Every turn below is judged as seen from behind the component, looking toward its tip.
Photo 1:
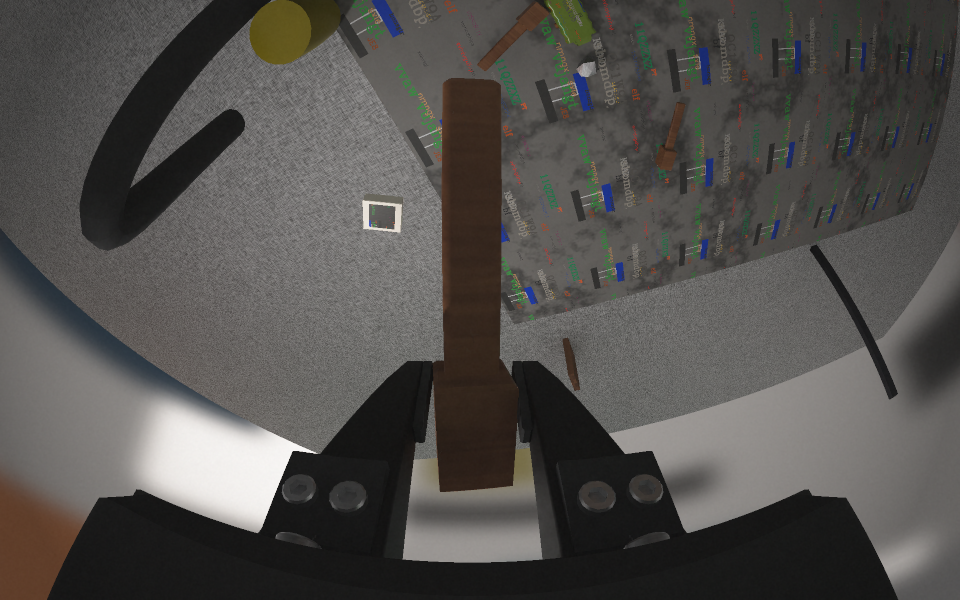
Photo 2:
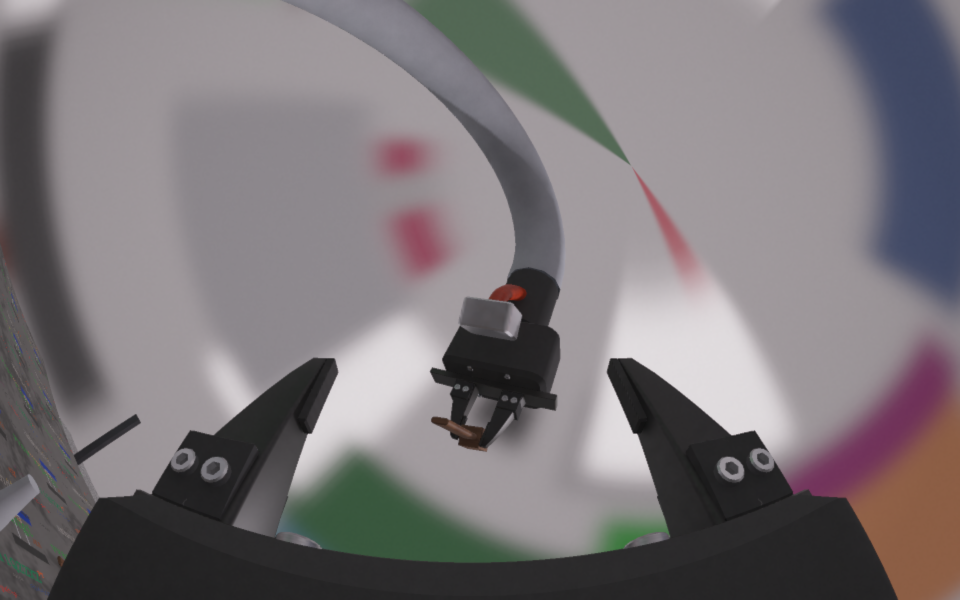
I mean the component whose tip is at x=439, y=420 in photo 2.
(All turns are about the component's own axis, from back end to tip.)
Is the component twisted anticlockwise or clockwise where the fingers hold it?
clockwise

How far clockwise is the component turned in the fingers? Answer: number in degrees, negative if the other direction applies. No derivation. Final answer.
7
